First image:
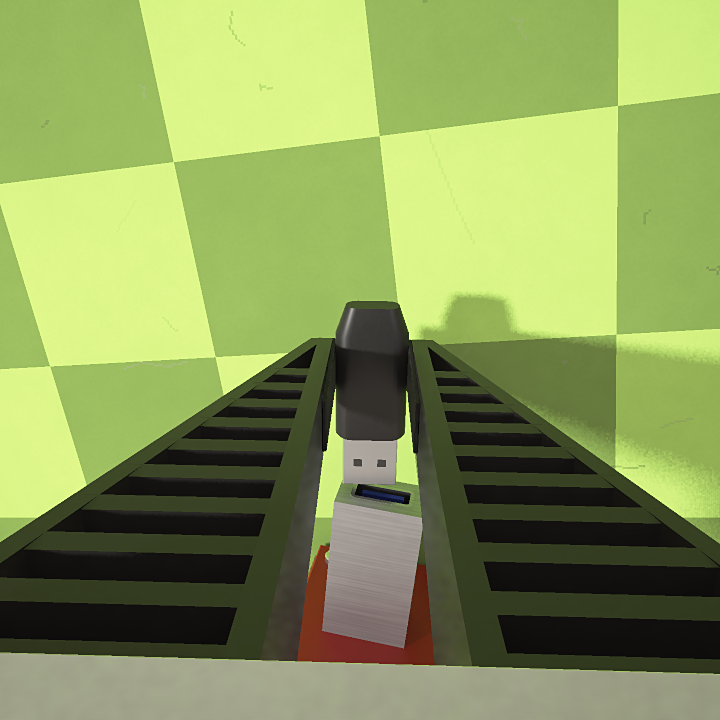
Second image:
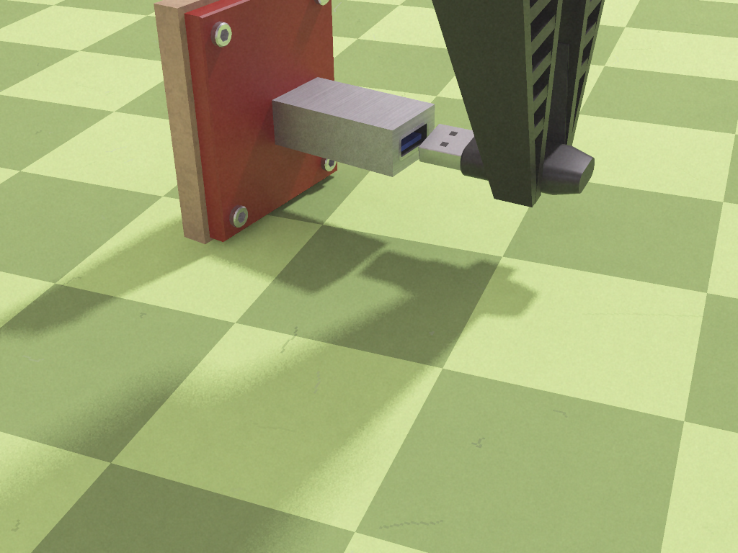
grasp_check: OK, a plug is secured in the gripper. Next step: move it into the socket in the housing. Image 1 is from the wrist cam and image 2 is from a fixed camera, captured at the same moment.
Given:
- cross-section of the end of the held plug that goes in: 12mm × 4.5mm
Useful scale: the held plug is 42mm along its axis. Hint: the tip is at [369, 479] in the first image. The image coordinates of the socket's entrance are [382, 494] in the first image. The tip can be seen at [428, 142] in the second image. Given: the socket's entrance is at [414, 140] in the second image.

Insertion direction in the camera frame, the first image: [-0.09, 0.92, 0.39]
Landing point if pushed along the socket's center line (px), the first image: [368, 487]
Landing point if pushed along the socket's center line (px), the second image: [421, 140]
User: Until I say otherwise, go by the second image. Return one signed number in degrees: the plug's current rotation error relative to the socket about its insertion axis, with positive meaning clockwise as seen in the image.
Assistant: -9
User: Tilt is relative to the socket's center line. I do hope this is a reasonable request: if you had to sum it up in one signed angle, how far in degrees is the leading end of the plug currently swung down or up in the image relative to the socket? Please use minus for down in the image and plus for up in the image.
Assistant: -2°
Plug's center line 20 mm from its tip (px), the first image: [370, 400]
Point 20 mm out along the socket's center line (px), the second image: [484, 157]
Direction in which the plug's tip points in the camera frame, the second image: [-0.87, -0.25, 0.42]
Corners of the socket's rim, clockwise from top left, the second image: [400, 139], [426, 122], [426, 140], [400, 157]
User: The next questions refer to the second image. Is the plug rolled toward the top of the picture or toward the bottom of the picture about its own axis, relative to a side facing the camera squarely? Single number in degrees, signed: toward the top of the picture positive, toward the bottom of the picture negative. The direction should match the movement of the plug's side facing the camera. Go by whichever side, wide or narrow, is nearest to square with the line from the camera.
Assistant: -35
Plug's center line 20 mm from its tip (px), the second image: [502, 157]
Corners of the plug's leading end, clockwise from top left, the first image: [343, 473], [395, 475], [395, 485], [342, 484]
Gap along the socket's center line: 0.0022 m
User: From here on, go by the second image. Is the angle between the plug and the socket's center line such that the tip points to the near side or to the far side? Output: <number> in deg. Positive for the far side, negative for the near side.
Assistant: -4
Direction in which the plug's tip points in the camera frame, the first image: [-0.01, 0.93, 0.37]
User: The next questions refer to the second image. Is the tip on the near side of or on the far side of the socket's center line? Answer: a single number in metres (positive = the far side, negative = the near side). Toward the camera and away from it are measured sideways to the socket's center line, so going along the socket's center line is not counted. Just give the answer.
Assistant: 0.0039
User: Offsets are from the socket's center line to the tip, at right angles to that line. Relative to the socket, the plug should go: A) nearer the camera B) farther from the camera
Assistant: A
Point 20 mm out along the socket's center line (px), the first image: [392, 415]
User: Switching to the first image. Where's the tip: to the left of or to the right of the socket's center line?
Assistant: Left
